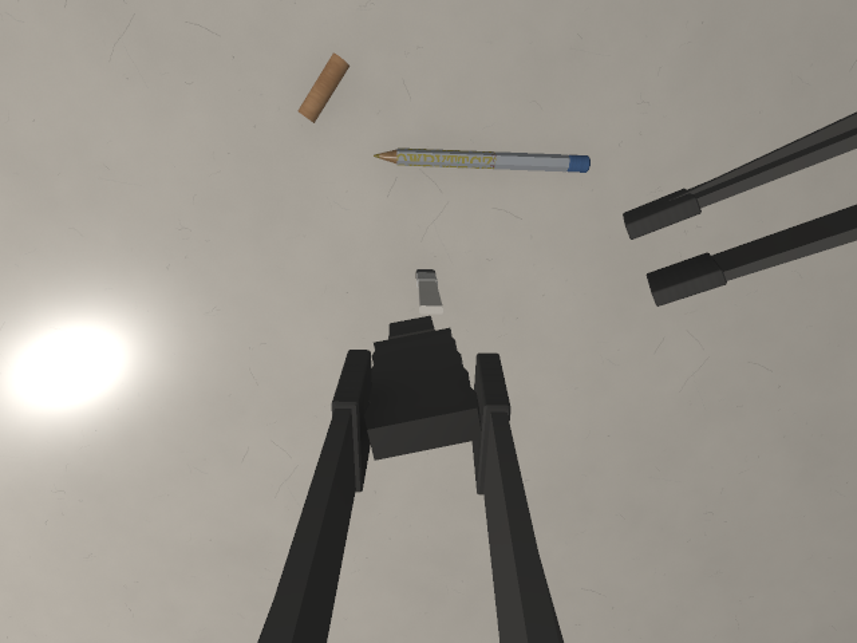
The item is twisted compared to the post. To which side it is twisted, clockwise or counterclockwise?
Counterclockwise

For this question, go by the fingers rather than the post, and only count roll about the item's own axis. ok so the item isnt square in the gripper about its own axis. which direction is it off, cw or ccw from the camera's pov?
ccw

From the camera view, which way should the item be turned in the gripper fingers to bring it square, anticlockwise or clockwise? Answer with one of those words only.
clockwise

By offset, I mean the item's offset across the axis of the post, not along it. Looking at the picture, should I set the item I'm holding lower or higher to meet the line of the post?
higher

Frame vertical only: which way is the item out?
Toward the bottom

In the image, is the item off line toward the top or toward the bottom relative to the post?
Toward the bottom

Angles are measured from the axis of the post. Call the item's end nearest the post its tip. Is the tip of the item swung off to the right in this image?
No.

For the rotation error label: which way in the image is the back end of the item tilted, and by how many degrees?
Right, 2°

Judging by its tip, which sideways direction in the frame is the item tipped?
Left

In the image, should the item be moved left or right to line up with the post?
Right
